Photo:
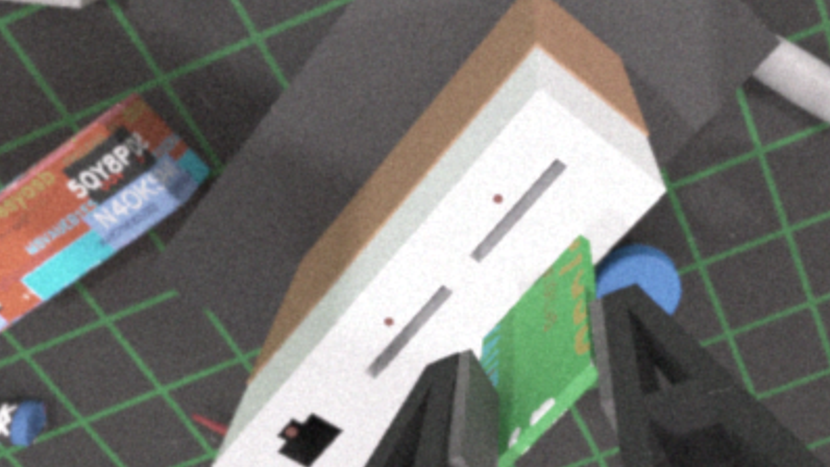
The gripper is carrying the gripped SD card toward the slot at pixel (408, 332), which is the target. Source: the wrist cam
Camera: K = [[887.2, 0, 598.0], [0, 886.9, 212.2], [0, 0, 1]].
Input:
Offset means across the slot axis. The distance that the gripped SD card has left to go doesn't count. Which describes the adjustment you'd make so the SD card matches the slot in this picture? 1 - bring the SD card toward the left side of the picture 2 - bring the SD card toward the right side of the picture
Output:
1

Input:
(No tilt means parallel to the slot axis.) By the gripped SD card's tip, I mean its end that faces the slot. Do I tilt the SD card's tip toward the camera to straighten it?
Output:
No.

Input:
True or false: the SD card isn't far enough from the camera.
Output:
True

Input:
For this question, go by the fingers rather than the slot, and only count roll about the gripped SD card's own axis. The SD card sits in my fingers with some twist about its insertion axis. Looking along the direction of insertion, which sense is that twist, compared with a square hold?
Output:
Counterclockwise

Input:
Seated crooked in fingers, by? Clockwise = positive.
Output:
-28°
